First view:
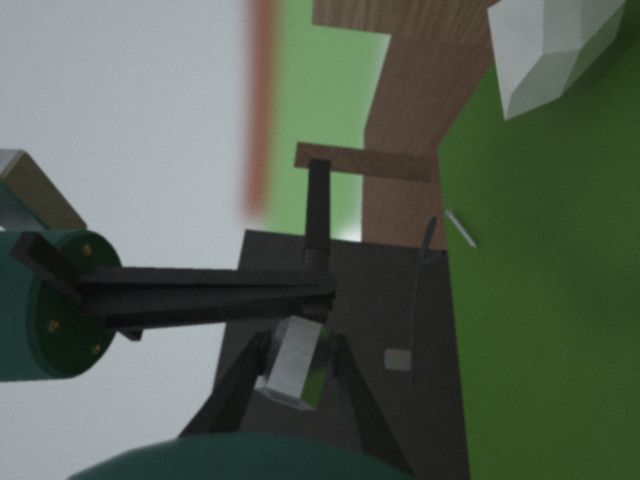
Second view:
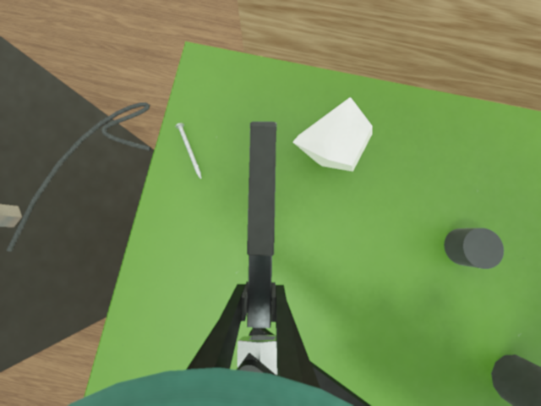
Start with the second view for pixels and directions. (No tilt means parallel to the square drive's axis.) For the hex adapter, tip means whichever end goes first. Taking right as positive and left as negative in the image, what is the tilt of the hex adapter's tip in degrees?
-2°

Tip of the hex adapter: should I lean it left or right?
Right.

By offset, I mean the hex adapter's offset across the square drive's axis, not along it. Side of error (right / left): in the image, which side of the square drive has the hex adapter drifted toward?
Right

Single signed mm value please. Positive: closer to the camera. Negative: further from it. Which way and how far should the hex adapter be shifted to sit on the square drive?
-3.4

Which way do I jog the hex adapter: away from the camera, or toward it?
away

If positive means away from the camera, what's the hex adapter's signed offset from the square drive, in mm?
-3.4 mm

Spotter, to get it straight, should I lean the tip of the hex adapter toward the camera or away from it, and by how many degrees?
Toward the camera, 15°

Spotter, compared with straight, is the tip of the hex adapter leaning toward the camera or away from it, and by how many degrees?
Away from the camera, 15°
